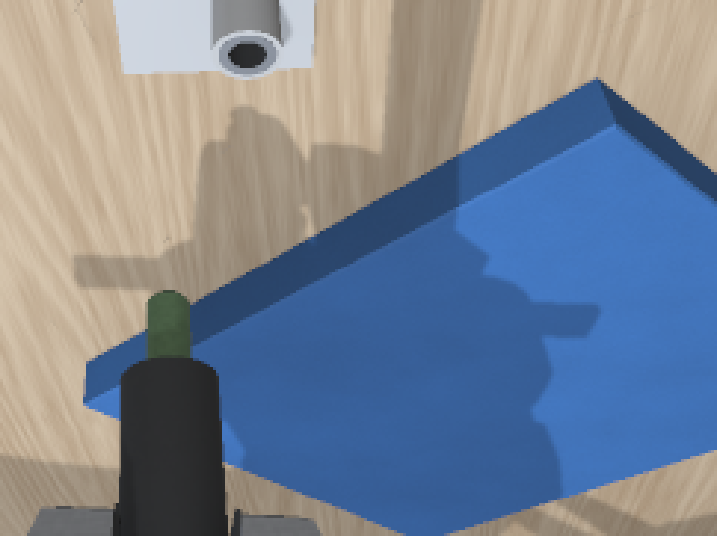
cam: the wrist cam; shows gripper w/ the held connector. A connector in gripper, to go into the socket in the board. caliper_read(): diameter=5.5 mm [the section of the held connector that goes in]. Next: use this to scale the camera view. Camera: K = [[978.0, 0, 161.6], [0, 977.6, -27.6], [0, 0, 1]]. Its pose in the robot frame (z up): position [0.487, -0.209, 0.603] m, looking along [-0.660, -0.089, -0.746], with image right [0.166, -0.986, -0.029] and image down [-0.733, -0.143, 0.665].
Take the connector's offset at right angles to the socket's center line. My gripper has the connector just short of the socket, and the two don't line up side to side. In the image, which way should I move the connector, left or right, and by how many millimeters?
Right, 12 mm
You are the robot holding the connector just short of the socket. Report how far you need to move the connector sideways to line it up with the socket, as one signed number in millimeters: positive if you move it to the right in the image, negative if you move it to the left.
+12 mm
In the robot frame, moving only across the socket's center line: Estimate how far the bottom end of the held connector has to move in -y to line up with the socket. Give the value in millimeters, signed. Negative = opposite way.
12
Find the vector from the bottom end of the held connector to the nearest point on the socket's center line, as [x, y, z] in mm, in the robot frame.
[3.0, -11.5, 0.0]
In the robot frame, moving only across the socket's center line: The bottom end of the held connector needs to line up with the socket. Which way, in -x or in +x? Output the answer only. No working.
+x
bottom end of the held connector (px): [167, 298]
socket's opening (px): [247, 55]
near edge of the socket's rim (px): [247, 42]
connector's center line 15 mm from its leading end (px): [170, 413]
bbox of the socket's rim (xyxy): [228, 42, 266, 68]
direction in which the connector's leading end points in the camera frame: [-0.02, -0.66, 0.75]
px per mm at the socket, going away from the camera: 4.3
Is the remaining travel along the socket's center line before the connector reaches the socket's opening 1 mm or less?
no
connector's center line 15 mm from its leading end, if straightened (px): [164, 413]
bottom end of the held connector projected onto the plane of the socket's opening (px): [174, 58]
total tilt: 3°
